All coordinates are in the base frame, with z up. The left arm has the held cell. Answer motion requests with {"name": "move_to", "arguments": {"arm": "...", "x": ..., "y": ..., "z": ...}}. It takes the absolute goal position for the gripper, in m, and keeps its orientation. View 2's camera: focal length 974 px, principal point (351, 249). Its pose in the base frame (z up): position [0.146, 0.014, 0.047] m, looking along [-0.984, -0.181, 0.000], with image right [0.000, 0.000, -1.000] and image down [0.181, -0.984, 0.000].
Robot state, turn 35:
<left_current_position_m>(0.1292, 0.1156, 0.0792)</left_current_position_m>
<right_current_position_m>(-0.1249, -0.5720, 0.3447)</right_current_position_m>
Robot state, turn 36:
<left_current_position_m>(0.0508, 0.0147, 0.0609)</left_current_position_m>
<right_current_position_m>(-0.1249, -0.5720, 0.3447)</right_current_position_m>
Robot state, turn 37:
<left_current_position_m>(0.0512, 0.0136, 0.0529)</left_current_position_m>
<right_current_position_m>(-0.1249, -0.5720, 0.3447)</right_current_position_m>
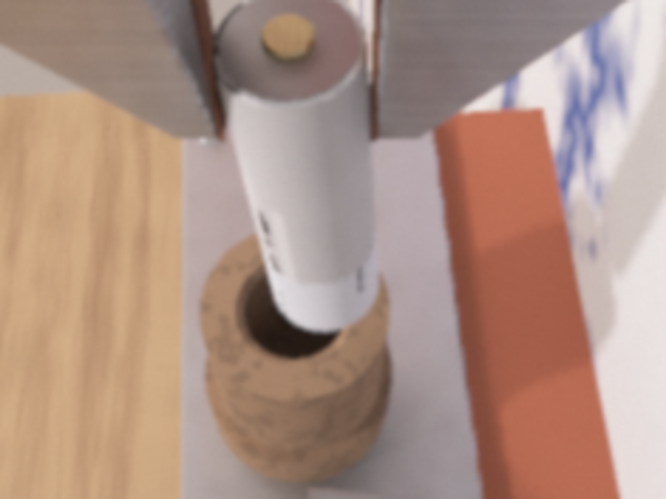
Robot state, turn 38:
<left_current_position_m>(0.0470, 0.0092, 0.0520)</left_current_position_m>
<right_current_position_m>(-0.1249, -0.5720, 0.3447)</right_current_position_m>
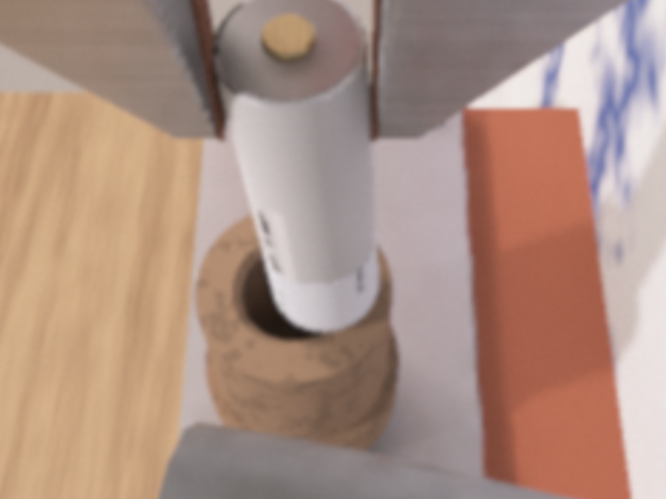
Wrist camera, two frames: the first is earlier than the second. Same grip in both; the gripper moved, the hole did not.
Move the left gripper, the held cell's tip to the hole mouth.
{"name": "move_to", "arguments": {"arm": "left", "x": 0.0458, "y": 0.0082, "z": 0.0564}}
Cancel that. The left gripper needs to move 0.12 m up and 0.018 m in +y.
{"name": "move_to", "arguments": {"arm": "left", "x": 0.0470, "y": 0.0272, "z": 0.1720}}
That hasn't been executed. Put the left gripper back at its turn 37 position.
{"name": "move_to", "arguments": {"arm": "left", "x": 0.0512, "y": 0.0136, "z": 0.0529}}
